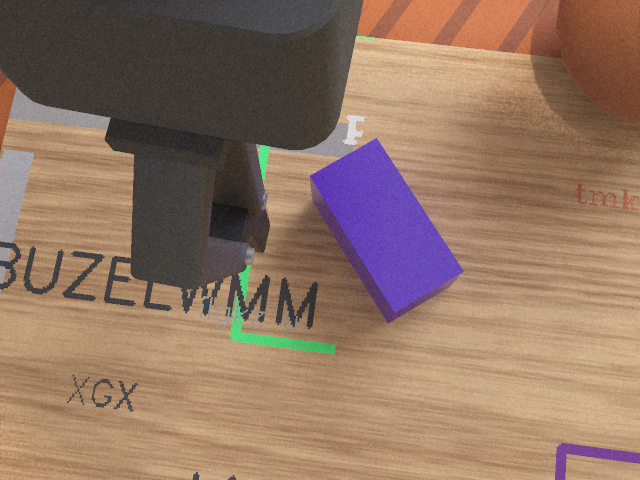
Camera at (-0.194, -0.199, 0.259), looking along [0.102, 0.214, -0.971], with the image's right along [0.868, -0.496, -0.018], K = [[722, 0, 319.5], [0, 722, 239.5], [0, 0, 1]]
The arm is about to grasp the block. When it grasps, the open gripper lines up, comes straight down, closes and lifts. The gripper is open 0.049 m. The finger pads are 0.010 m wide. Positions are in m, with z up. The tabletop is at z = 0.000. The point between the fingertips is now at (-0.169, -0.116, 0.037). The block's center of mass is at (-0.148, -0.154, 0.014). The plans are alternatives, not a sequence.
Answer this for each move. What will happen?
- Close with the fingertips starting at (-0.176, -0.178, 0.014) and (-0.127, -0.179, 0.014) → It's held firmly, and lifts cleanly.
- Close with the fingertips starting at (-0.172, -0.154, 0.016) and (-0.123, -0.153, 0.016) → It's held firmly, and lifts cleanly.
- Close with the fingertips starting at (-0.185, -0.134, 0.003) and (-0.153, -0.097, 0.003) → The fingers miss it, and close on air.
